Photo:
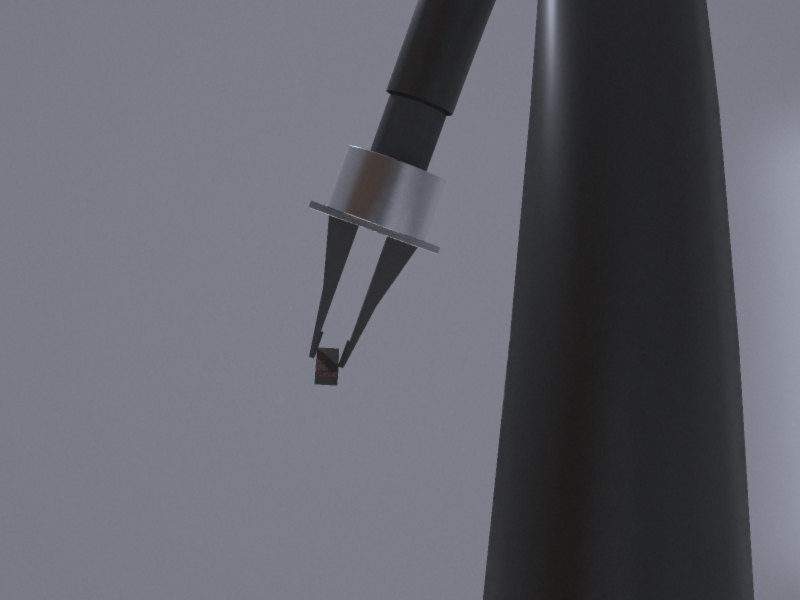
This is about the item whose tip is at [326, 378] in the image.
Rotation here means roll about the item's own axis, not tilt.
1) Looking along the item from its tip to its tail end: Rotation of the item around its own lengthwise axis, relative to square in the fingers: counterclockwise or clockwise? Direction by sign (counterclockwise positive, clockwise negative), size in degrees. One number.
14.4
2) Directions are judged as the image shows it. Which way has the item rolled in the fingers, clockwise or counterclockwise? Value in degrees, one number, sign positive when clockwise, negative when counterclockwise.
-14.4
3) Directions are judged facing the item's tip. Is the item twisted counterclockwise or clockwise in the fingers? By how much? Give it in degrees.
counterclockwise, 14.4°
